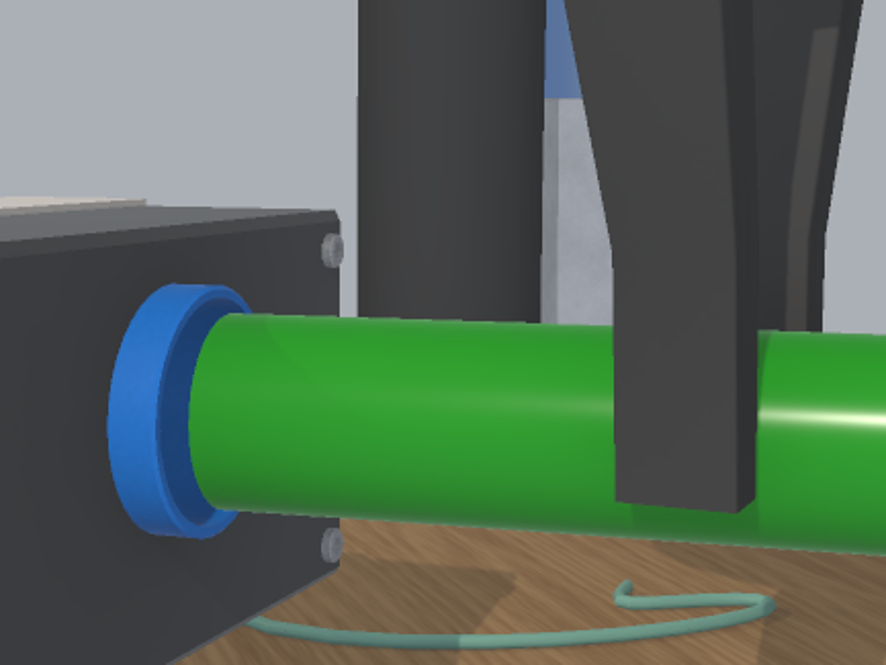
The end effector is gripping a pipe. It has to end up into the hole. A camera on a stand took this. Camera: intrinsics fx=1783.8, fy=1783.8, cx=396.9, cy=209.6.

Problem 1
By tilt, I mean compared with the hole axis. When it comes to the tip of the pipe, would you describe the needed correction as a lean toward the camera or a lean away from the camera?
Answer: Away
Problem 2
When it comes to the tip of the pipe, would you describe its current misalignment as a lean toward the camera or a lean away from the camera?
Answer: Toward
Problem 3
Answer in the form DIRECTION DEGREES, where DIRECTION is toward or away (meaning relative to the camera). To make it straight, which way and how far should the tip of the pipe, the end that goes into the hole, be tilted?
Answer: away 3.2
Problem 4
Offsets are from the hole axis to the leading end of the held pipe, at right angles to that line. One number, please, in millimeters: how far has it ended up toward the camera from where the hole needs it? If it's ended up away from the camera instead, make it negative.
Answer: +3.1 mm
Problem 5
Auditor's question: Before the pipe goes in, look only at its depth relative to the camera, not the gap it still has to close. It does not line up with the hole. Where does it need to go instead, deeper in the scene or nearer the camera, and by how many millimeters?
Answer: Deeper in the scene, 3.1 mm
